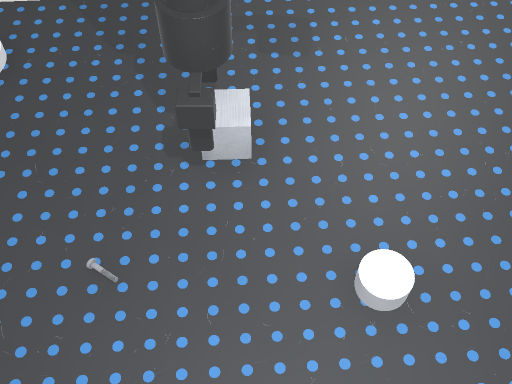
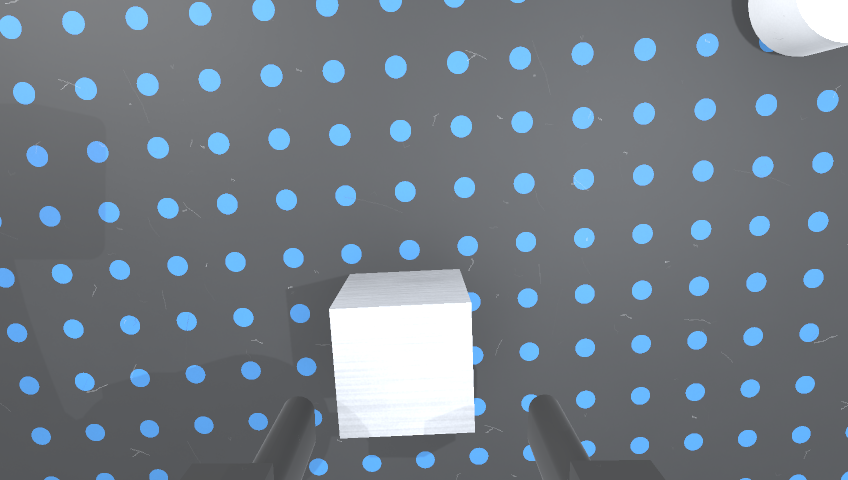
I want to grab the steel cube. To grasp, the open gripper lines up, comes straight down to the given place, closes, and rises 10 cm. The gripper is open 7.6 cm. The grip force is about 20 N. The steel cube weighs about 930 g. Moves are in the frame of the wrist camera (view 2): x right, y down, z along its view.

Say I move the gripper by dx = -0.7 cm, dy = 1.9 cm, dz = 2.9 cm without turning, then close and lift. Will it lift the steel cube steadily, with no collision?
No.
